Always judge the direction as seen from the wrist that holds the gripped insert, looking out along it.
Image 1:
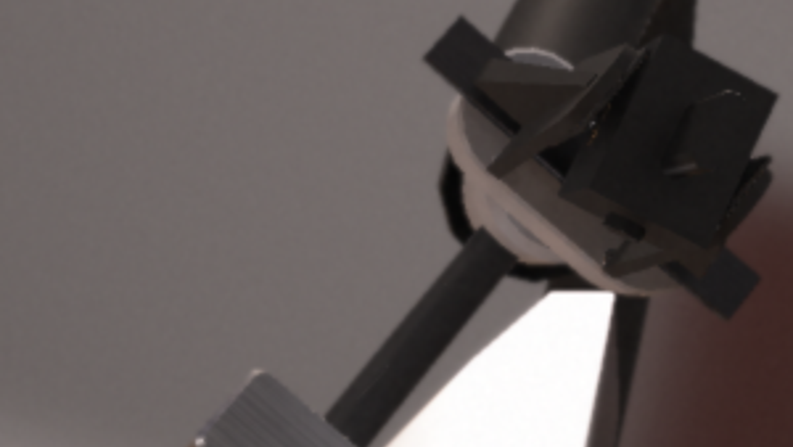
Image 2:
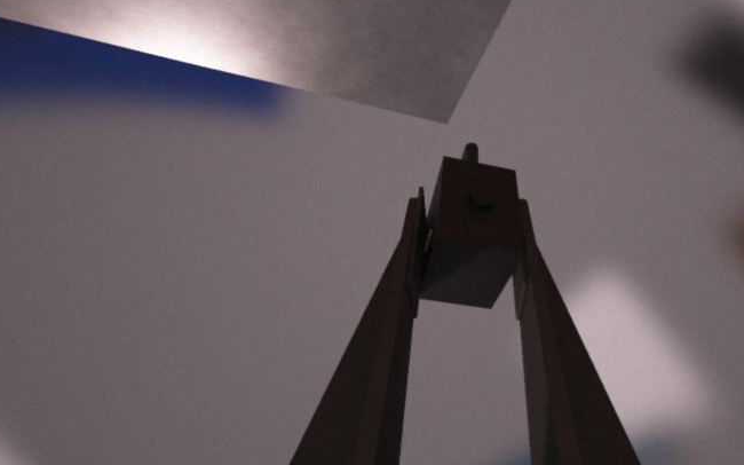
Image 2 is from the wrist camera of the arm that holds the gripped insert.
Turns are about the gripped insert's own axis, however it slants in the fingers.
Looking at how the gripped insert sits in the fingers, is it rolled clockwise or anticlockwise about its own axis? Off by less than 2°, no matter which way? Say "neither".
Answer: Clockwise
